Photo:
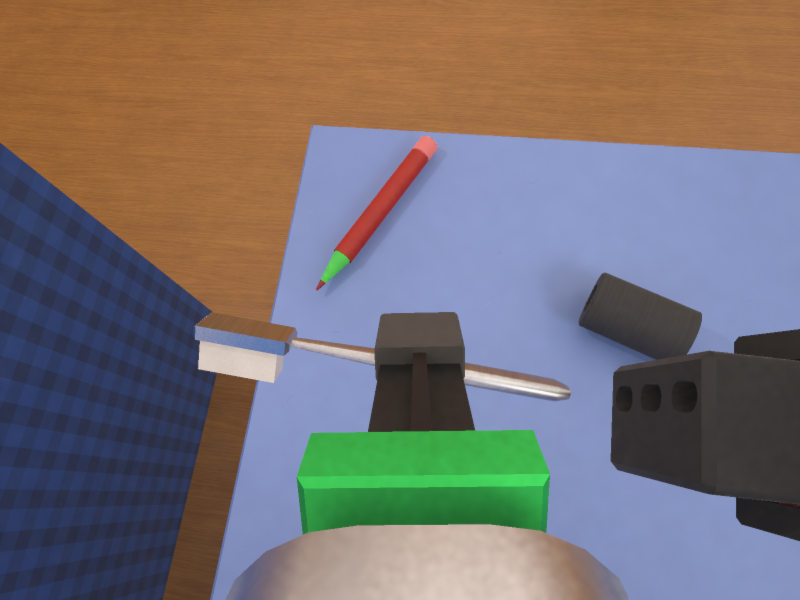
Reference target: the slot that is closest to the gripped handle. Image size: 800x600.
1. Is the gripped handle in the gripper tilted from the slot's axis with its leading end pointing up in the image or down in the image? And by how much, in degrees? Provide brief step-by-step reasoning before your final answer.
Leading end at (567, 392)
50 mm back along its center line: (388, 359)
If it were straight, that would be at (386, 372)
The difference has a component of 12.8 px up in the image
At about 3.68 px/mm, that's 12.8 / 3.68 = 3.5 mm
Its rear end leans asin(3.5 / 50) = 4° that way, so its leading end points down in the image
So: down, 4 deg
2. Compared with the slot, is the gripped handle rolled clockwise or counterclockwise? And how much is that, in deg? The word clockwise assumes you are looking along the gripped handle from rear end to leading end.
clockwise, 29 deg
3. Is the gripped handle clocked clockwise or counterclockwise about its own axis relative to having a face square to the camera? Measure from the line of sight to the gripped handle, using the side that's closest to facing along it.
clockwise
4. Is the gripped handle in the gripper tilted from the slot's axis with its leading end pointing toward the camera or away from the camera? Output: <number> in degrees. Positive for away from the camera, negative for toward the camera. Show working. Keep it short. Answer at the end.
If it were straight, the gripped handle would be seen about 72° from end-on
It's seen about 72° from end-on
Its rear end leans 72 - 72 = 0°
So: 0
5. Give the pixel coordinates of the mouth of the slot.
(650, 397)
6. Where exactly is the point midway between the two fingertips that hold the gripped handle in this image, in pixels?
(419, 357)
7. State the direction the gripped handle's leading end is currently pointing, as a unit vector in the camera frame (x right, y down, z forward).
[0.98, 0.18, 0.00]
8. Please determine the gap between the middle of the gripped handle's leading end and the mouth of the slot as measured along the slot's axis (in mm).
23.6 mm
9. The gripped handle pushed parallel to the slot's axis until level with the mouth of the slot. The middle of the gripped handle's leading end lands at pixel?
(652, 402)
